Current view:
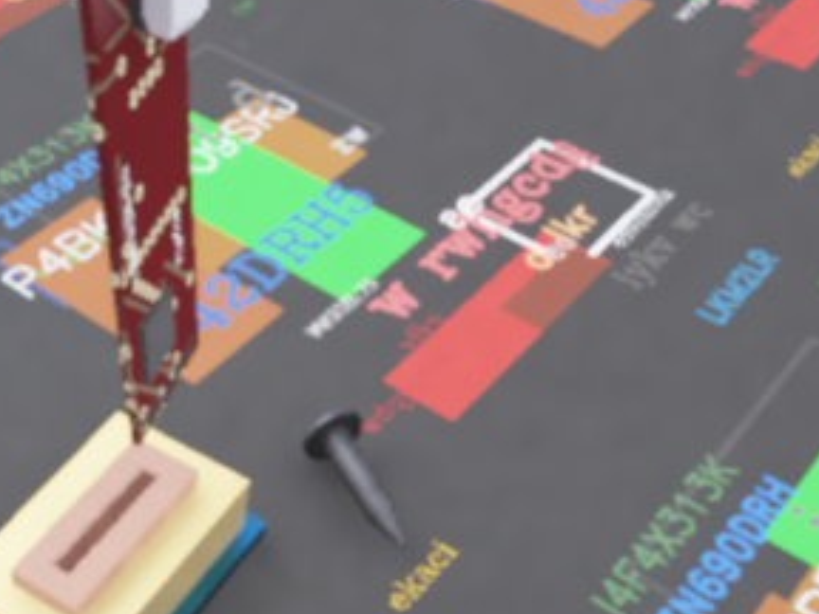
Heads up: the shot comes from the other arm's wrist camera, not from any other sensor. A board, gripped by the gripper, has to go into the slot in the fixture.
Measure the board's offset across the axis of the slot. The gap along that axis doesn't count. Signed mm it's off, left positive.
-10.1 mm

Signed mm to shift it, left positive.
10.1 mm

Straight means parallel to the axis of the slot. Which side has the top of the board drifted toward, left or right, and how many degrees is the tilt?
Left, 4.1°

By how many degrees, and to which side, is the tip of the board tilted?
4.1° to the right

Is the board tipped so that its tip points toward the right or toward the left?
Its tip points toward the right.

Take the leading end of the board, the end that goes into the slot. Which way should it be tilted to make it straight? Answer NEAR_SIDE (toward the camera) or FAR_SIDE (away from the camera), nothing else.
FAR_SIDE

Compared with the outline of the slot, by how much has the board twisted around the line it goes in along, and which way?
Anticlockwise, 12.2°.

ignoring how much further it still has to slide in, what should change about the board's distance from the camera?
make it closer

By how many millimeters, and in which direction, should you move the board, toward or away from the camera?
7.3 mm toward the camera
